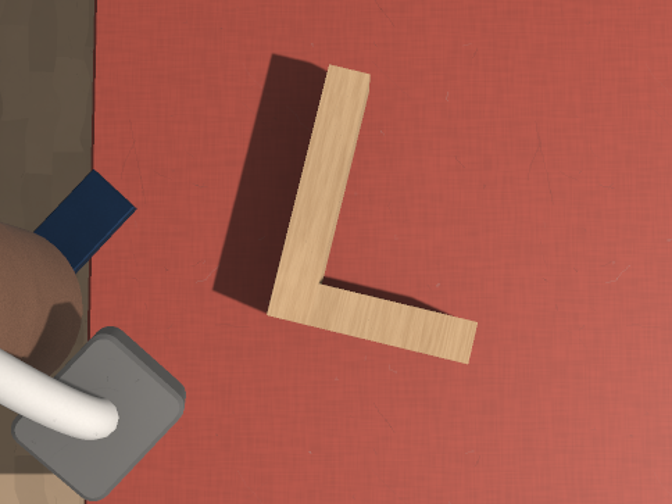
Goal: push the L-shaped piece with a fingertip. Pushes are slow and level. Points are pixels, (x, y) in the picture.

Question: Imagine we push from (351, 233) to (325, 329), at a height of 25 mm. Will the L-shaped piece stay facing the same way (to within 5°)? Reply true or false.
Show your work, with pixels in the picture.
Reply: In the picture, it goes mostly down.
The center of mass is at (347, 246).
The push's line passes through the center of mass.
Pushing down, through the center of mass, slides it with almost no turn.
Answer: true
